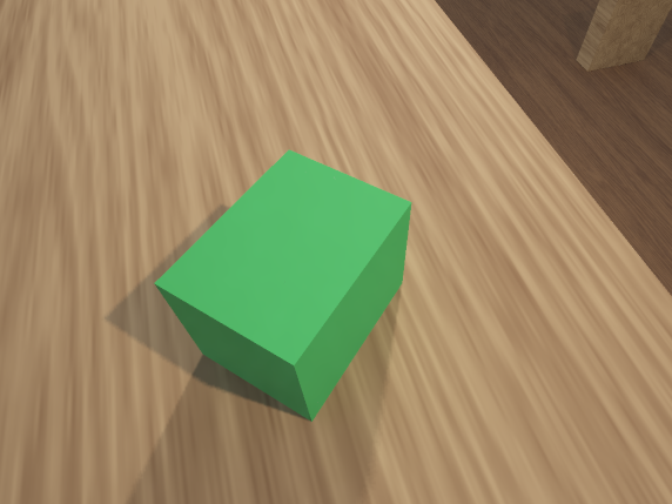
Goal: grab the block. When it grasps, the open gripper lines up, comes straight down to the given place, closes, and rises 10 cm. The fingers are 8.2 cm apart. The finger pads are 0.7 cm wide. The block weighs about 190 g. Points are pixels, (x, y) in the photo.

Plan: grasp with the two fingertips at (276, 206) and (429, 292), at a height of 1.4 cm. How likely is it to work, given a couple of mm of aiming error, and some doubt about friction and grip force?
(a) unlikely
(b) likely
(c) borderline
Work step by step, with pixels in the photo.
Way in: clear.
The fingers overlap it by 3.9 cm from their tips.
Width at the pads: 5.4 cm
Once gripped, the pads press on it head-on.
Weight: about 190 g
Center of mass: (300, 283), 3.4 cm horizontally from the middle of where it's gripped
The pads can hold that.
Answer: b
